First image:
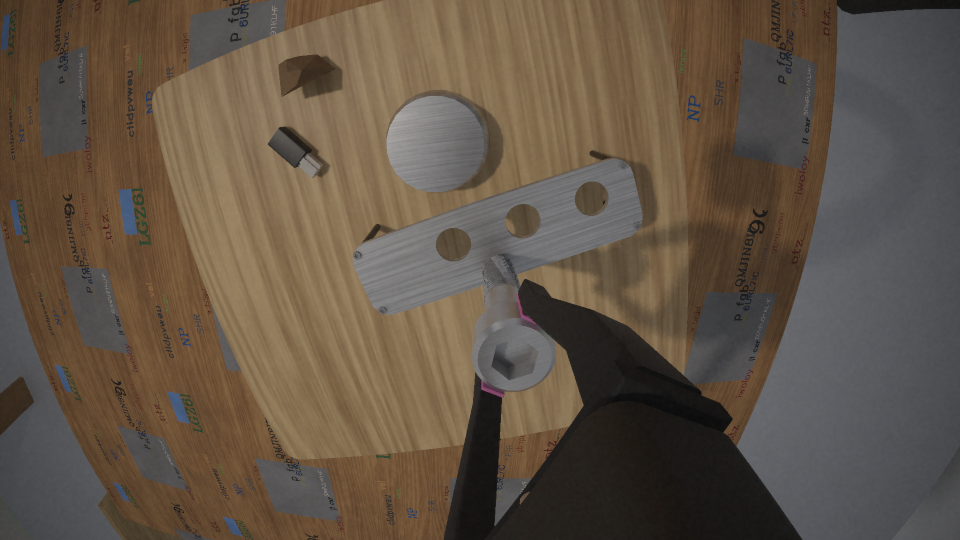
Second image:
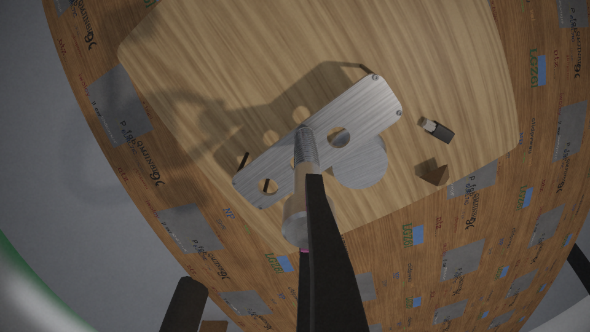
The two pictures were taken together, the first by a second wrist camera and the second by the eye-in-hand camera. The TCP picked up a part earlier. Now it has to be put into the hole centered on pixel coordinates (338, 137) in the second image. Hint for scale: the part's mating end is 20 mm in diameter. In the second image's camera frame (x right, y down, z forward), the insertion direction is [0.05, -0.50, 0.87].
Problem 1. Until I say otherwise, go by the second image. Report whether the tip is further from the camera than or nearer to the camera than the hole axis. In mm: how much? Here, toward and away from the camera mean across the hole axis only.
Nearer, 7 mm
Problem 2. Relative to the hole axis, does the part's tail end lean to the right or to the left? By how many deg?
Right, 2 degrees
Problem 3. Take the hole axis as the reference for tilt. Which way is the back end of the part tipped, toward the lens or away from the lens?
Away from the lens
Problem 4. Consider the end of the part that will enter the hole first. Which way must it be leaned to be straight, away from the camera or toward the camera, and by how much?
Away from the camera, 4°
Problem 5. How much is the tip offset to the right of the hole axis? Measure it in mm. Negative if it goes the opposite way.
-29
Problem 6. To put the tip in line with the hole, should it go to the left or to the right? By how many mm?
Right, 29 mm
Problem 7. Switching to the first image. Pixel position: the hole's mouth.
[453, 244]
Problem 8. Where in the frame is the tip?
[498, 270]
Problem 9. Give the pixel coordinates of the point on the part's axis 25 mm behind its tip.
[500, 283]
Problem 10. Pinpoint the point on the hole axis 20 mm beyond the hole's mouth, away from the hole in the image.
[452, 255]
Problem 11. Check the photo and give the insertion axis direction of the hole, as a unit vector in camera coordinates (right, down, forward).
[-0.03, -0.36, 0.93]
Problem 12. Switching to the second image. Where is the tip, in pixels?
[305, 136]
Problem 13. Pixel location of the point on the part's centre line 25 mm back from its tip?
[306, 151]
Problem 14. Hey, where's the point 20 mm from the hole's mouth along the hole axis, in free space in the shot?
[340, 147]
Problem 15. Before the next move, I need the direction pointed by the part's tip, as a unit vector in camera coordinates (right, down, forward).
[0.01, -0.56, 0.83]
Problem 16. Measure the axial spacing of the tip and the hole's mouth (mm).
8 mm
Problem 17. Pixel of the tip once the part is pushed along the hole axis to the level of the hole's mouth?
[305, 133]
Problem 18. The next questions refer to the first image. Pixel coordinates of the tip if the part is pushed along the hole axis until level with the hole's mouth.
[497, 266]
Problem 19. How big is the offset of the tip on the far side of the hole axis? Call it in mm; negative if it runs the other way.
16
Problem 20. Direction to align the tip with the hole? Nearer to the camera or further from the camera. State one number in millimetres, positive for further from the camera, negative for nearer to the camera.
-16
